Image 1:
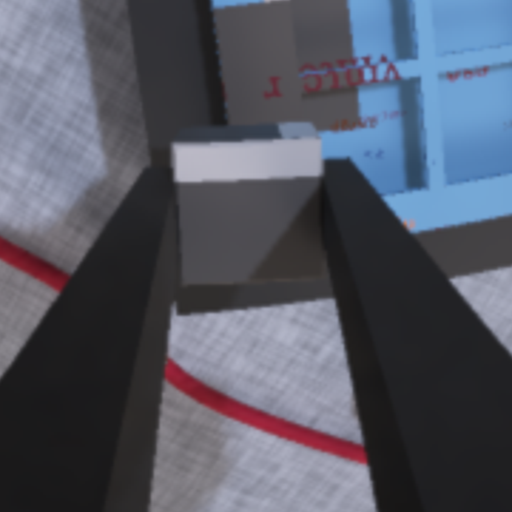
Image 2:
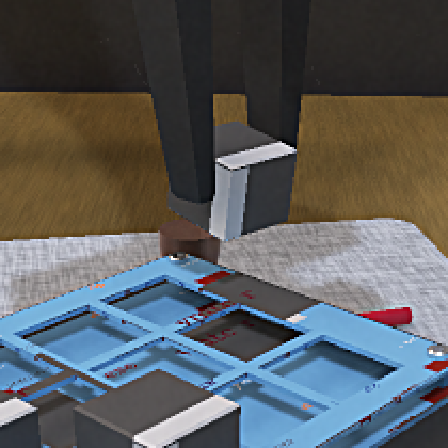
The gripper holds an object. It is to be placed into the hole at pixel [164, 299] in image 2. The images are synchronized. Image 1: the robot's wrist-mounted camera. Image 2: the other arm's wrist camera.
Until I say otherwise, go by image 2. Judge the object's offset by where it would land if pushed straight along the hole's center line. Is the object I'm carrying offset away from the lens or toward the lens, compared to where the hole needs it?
It's offset away from the lens.
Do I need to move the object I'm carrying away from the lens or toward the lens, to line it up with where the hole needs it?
I need to move it toward the lens.
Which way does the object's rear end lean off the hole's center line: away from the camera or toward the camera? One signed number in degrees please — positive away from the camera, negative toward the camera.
-6
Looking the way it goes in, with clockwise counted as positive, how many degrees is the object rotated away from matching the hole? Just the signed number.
+5
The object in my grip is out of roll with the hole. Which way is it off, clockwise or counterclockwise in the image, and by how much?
Clockwise, by 5°.
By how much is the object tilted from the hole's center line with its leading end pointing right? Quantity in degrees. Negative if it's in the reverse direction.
-5
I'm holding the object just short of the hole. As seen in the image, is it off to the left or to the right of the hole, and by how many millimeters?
To the right, 17.1 mm
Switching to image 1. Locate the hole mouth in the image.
[366, 142]
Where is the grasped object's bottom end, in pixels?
[248, 187]
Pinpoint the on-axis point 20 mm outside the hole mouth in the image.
[385, 174]
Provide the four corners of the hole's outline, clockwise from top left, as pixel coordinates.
[300, 92], [420, 75], [428, 188], [313, 206]
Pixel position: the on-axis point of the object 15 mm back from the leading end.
[249, 206]
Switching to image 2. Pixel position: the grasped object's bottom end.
[227, 216]
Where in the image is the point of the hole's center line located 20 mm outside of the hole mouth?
[162, 226]
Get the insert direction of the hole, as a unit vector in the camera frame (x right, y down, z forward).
[-0.01, 0.85, 0.52]
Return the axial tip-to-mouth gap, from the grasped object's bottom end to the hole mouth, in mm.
16.6 mm
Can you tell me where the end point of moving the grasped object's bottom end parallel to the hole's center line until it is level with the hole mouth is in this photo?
[227, 273]
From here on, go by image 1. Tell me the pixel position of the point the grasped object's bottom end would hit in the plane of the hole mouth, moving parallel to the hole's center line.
[247, 159]
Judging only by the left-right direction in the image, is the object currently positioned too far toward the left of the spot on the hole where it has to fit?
Yes
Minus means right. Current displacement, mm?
24.1 mm
